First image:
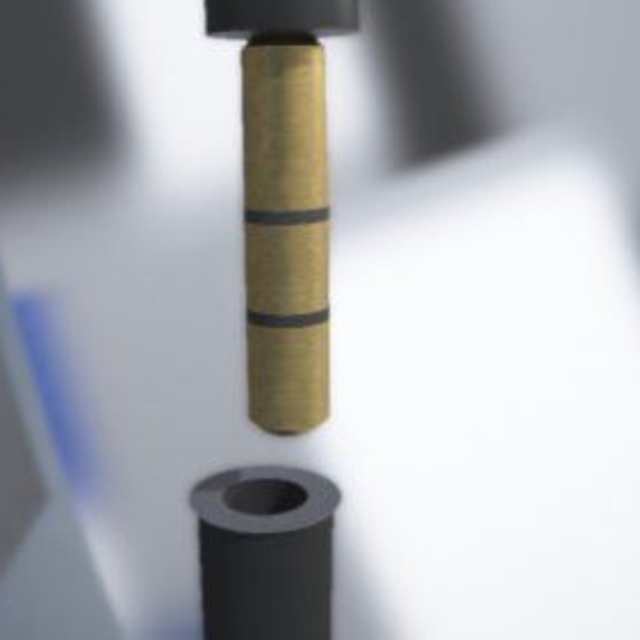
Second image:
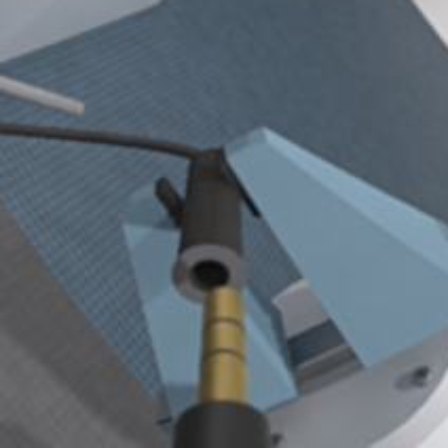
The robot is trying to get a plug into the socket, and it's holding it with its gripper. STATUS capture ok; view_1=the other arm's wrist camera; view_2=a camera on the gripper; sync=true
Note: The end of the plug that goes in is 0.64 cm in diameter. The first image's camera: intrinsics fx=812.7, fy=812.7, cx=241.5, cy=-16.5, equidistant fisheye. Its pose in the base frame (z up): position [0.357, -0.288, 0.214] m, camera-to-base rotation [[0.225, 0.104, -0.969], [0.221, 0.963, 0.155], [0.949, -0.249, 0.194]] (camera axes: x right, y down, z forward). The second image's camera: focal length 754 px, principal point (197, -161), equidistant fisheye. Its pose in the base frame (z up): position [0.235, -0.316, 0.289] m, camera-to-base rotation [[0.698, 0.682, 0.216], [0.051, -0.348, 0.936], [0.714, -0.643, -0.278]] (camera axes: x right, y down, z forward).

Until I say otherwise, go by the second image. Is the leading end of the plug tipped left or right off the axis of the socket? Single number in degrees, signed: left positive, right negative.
0
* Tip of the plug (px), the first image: (289, 426)
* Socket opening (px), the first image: (265, 496)
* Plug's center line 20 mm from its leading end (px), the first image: (285, 171)
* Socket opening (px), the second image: (209, 275)
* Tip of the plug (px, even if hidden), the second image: (223, 300)
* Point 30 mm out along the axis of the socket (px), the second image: (203, 394)
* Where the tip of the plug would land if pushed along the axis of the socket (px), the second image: (224, 277)
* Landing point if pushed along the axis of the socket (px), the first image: (289, 503)
